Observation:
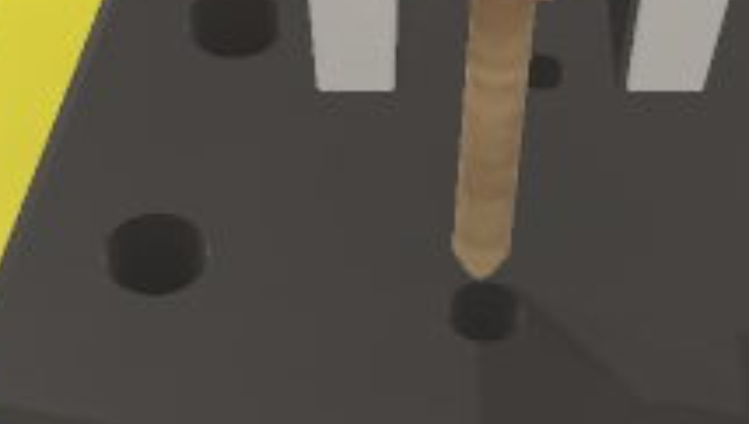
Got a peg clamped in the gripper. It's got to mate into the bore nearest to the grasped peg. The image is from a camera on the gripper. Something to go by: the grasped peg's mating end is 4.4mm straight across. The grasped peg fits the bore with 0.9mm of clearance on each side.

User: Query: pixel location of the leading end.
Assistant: (479, 268)
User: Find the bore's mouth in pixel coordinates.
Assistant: (484, 311)
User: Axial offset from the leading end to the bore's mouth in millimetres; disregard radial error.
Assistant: 1.8 mm
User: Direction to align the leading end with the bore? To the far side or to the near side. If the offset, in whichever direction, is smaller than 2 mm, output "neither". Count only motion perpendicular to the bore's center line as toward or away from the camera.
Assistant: Near side
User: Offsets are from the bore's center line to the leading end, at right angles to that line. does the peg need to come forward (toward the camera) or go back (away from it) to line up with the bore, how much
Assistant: forward, 2.8 mm
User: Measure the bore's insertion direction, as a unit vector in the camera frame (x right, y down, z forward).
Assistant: [0.00, 0.56, 0.83]
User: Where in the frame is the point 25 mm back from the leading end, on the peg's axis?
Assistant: (500, 38)
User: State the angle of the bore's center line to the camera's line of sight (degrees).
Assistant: 39 degrees
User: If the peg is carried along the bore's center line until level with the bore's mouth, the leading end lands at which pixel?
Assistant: (478, 283)
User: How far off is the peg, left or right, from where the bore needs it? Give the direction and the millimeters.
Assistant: 0.7 mm left
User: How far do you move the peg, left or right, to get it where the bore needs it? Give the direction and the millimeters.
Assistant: 0.7 mm right
